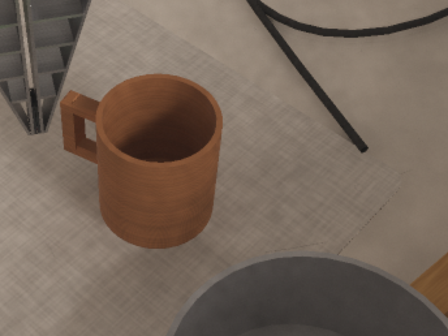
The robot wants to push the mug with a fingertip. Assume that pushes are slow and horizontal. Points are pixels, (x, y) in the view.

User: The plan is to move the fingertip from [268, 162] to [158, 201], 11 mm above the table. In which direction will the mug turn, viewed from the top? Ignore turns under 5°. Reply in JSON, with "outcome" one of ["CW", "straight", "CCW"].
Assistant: {"outcome": "CW"}
